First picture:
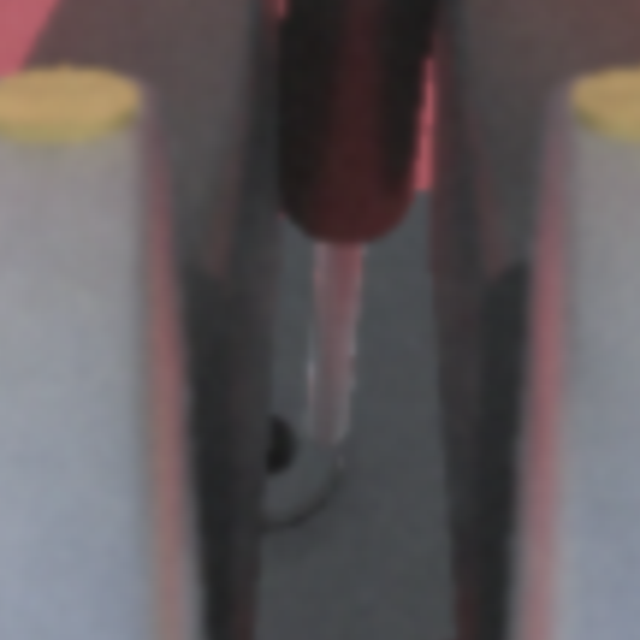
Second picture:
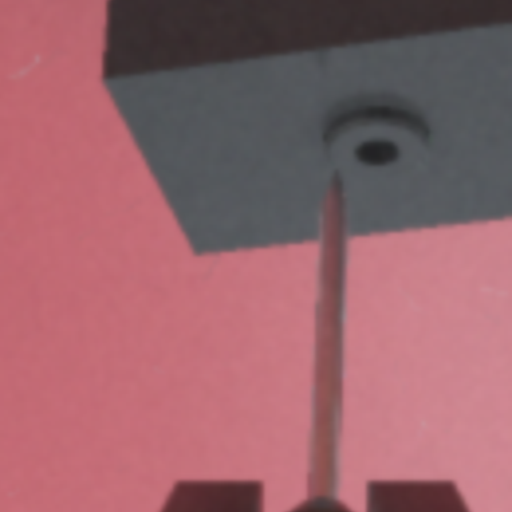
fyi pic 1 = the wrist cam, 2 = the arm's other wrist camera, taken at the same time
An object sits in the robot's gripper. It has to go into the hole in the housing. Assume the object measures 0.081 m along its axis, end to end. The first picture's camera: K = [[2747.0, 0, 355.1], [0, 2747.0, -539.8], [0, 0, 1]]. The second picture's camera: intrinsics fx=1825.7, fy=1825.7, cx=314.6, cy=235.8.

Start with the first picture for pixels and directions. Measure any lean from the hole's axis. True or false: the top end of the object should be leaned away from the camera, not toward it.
True
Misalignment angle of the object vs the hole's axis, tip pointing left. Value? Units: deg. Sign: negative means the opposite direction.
2
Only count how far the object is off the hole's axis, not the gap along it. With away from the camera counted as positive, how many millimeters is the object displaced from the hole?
-1.6 mm
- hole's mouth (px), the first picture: (266, 445)
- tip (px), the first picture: (325, 449)
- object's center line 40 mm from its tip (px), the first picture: (354, 61)
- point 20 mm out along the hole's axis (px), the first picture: (257, 266)
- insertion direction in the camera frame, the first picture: [0.00, 0.69, 0.72]
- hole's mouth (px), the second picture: (377, 152)
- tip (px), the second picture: (336, 171)
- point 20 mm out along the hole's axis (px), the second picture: (382, 381)
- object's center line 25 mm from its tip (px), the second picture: (324, 467)
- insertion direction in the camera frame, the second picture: [0.00, -0.85, 0.53]
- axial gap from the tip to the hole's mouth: 2.7 mm
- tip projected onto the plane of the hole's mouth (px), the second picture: (336, 141)
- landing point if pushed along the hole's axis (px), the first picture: (325, 471)
